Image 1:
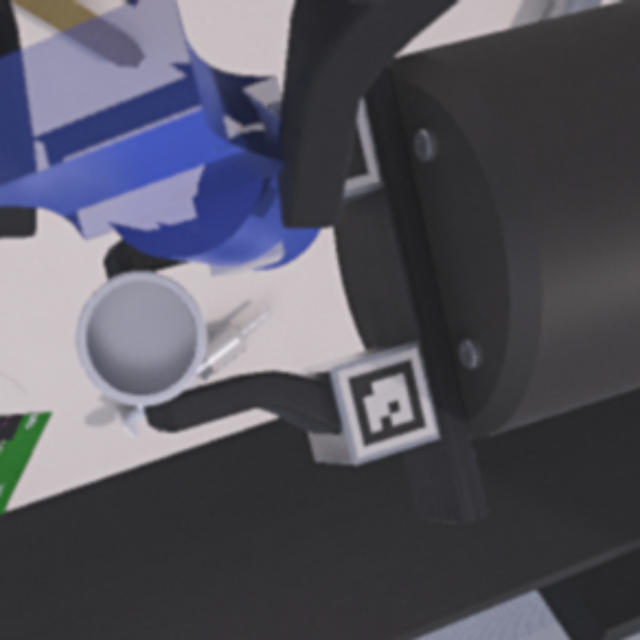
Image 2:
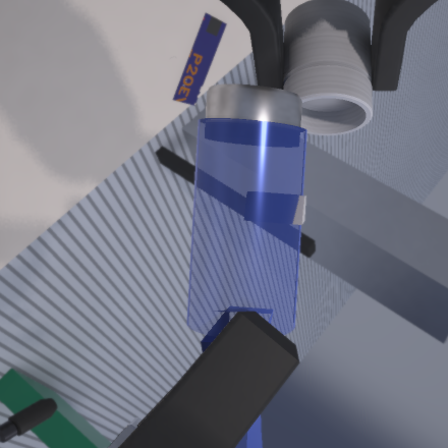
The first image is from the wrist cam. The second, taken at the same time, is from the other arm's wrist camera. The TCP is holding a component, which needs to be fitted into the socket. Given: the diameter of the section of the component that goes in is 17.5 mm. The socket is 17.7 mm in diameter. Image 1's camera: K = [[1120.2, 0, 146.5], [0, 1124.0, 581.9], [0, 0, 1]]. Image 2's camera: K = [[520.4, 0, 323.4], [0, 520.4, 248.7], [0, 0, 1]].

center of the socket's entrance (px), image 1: [141, 339]
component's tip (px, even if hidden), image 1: [270, 202]
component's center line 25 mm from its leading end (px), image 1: [223, 182]
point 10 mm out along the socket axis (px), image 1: [140, 338]
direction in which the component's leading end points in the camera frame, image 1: [0.34, -0.21, 0.92]
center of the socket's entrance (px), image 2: [327, 117]
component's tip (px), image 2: [255, 93]
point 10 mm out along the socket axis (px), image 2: [328, 157]
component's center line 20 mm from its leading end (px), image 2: [248, 202]
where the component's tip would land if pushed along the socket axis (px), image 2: [256, 58]
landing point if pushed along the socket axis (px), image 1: [265, 208]
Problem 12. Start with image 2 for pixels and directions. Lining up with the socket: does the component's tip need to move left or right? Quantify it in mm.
14.9 mm right
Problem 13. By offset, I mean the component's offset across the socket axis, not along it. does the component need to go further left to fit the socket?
no
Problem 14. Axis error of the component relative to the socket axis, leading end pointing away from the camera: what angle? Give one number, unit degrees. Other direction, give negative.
-19.7
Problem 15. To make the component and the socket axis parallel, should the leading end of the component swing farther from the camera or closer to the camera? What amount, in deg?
19.7° farther
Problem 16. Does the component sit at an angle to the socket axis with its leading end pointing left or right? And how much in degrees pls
3.6° right
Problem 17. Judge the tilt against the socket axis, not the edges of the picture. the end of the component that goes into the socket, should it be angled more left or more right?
left
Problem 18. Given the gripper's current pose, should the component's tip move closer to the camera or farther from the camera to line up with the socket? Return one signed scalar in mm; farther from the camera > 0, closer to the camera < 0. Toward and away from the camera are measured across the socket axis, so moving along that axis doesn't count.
23.0
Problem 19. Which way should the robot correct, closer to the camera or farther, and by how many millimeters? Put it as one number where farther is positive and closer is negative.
+23.0 mm
